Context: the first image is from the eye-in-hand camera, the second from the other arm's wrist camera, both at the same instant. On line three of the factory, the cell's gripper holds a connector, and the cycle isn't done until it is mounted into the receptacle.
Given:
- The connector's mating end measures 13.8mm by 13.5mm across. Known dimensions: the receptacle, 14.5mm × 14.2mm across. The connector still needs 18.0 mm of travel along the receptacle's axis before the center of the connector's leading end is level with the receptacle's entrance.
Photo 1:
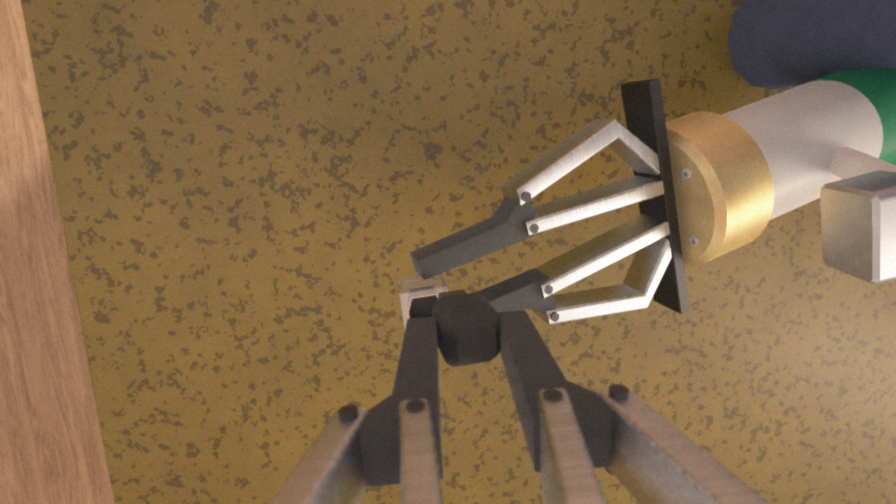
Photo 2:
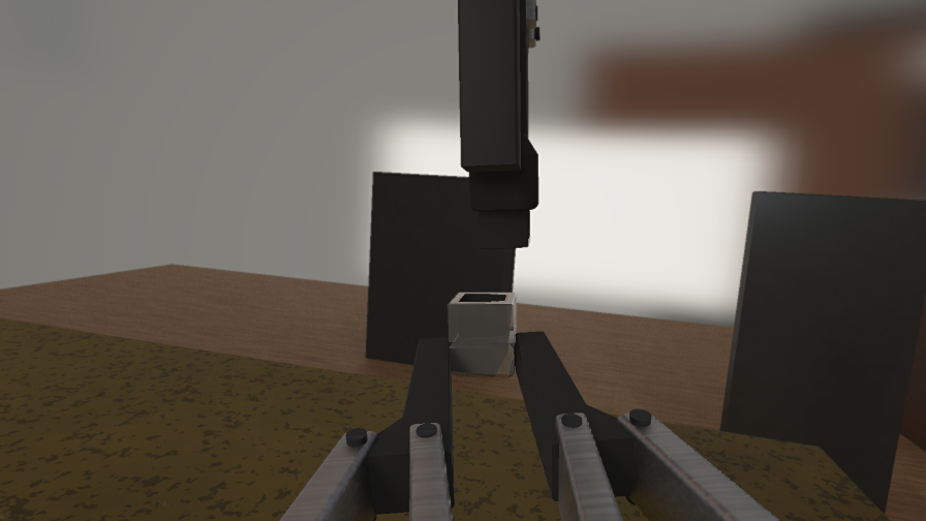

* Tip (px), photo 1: (452, 307)
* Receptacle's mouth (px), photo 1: (426, 312)
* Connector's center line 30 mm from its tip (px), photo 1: (475, 342)
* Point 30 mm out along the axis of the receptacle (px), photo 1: (433, 346)
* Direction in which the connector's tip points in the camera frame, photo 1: [-0.24, -0.26, 0.93]
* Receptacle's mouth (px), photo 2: (483, 297)
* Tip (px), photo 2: (506, 244)
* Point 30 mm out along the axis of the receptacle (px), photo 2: (481, 205)
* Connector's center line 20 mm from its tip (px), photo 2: (504, 177)
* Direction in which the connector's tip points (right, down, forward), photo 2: [0.04, 0.98, 0.20]
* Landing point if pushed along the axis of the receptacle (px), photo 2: (507, 303)
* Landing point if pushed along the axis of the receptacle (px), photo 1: (446, 290)

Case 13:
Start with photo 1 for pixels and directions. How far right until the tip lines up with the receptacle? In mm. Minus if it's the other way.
-10.6

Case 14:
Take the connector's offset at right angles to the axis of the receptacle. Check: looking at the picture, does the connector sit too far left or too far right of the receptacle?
Too far right

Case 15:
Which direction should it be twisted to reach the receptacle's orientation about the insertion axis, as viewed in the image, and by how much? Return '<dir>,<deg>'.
counterclockwise,3

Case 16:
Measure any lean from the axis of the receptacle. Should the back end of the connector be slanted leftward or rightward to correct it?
It should be slanted leftward.

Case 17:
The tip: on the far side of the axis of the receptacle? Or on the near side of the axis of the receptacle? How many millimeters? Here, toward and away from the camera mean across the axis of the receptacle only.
Near side, 6.9 mm

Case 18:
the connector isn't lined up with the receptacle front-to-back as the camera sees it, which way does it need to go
back, away from the camera

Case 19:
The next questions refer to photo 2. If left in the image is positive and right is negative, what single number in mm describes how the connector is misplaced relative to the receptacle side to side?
-7.5 mm

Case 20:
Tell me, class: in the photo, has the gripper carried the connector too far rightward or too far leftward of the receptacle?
It has carried it too far rightward.

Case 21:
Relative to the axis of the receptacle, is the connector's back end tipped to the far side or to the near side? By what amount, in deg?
Near side, 6°

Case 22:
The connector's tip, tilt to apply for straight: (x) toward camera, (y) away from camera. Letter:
x
